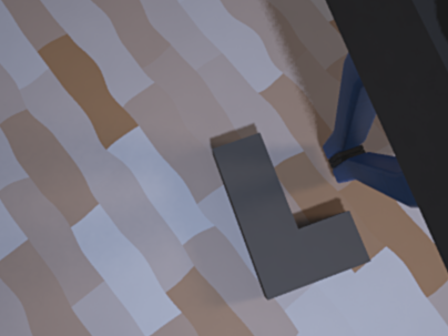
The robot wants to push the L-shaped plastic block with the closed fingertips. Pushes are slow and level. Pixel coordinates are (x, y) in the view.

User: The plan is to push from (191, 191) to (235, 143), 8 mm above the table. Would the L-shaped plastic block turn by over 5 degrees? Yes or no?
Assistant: Yes
